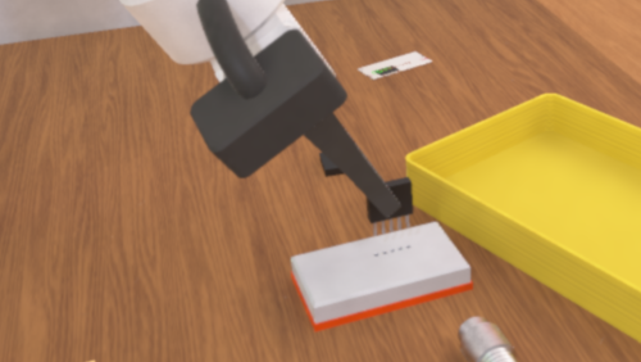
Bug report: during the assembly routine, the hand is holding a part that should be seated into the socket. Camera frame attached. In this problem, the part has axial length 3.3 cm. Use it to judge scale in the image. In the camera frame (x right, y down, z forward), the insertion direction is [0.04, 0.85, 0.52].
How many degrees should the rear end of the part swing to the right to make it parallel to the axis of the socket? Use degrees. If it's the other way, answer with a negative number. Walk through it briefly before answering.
Leading end at (391, 231)
30 mm back along its center line: (388, 187)
If it were straight, that would be at (388, 187)
The difference has a component of 0.2 px to the left
At about 1.74 px/mm, that's 0.2 / 1.74 = 0.1 mm
Its rear end leans asin(0.1 / 30) = 0° that way
Final answer: 0
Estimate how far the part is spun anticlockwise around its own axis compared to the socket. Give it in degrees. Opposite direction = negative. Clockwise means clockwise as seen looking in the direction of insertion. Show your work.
Across its leading end, its midline runs from (374, 235) to (409, 227)
Matched to the socket, that would run from (374, 235) to (409, 227)
So it's rolled about 0°
Final answer: 0
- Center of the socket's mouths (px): (392, 250)
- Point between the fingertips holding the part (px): (388, 203)
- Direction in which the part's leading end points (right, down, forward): [0.04, 0.86, 0.51]
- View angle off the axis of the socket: 55°
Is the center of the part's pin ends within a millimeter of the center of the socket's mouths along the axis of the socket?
No
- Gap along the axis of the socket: 16.9 mm
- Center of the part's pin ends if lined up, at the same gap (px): (391, 227)
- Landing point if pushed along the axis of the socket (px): (393, 254)
